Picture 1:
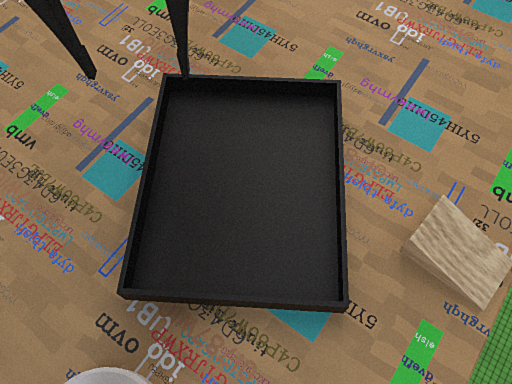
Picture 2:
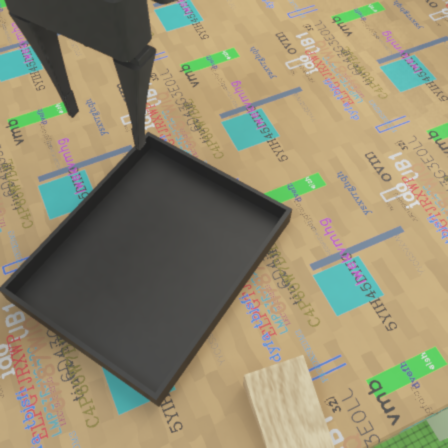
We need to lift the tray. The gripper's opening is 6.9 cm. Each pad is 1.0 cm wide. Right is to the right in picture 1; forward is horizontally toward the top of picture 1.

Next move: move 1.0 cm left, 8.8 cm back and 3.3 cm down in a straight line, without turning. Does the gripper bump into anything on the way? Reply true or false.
false
